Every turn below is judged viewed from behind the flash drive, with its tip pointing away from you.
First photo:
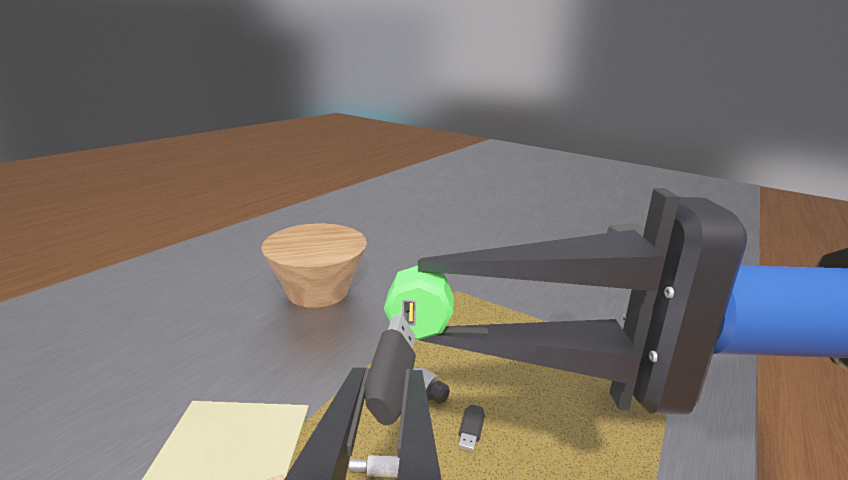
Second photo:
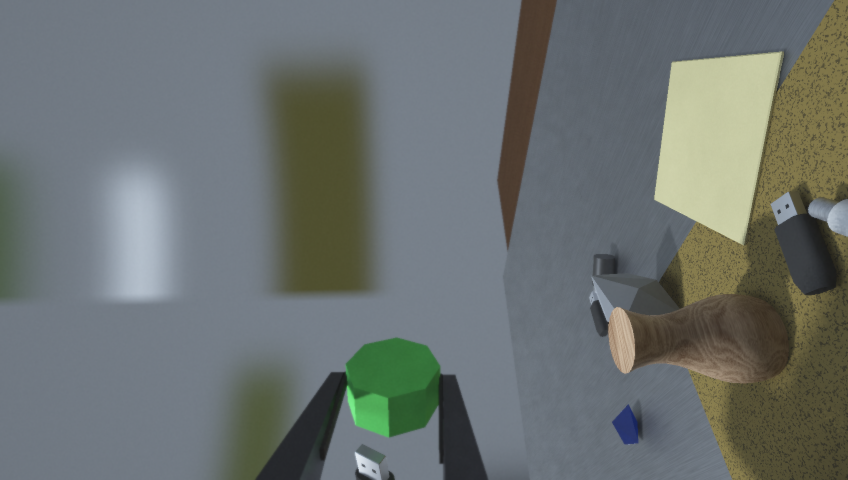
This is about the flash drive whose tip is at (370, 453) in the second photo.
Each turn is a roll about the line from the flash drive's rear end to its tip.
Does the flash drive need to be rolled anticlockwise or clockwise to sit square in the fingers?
Clockwise

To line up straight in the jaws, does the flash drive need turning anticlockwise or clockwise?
Clockwise
